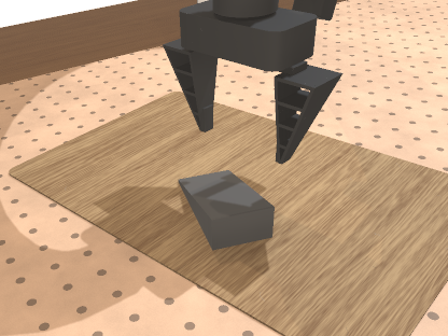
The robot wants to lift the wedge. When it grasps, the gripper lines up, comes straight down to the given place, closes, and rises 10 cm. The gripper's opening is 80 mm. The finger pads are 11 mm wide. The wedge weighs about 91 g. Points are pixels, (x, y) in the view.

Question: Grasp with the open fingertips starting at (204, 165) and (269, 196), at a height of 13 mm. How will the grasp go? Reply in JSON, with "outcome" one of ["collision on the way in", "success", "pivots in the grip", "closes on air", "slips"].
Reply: {"outcome": "slips"}
